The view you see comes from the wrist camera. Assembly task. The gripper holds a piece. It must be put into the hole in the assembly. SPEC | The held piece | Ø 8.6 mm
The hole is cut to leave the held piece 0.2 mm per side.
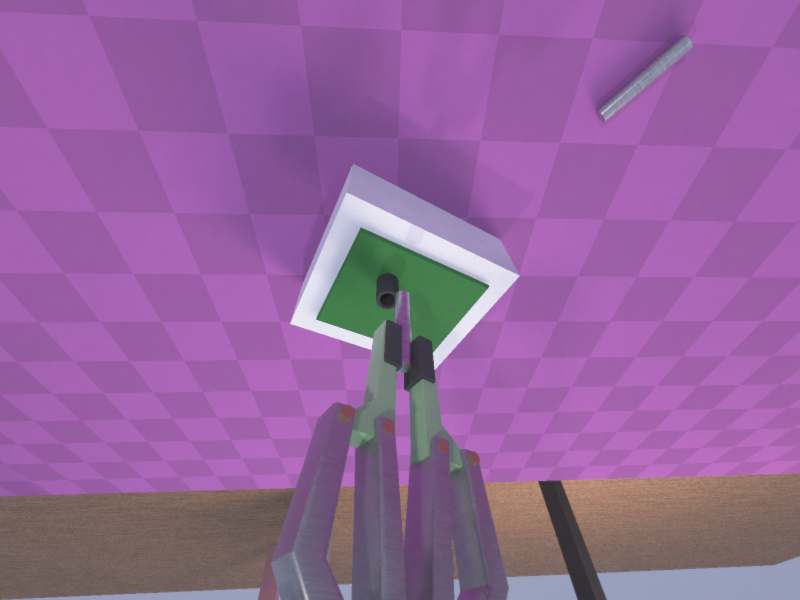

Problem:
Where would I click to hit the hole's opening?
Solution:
[387, 300]
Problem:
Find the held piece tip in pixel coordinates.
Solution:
[402, 296]
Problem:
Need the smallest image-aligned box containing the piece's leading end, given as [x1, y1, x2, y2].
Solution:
[394, 290, 410, 302]
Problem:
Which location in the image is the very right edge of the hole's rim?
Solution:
[395, 300]
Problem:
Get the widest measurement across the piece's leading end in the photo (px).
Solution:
16
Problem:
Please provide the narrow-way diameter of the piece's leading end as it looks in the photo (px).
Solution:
12
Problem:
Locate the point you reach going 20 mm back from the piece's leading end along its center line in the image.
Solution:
[402, 325]
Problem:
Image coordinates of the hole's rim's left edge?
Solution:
[379, 300]
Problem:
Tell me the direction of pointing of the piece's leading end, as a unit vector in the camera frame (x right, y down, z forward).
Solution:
[0.00, -0.73, 0.69]
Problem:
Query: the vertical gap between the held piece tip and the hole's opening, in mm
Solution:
5.5
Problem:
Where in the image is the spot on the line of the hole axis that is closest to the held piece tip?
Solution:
[387, 306]
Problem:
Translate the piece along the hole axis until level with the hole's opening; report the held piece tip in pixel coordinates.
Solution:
[402, 290]
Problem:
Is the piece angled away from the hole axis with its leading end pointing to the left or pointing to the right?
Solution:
right
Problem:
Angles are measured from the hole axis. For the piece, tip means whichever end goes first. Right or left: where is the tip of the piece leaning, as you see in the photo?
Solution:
right
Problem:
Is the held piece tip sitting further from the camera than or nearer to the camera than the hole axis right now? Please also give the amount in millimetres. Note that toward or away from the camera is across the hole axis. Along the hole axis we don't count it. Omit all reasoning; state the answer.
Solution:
6.7 mm nearer
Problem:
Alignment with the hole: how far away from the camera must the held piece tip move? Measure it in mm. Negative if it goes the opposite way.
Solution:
+6.7
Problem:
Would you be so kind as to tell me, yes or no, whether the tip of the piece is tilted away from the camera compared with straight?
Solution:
No
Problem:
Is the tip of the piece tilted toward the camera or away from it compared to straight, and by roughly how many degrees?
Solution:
Toward the camera, 6°
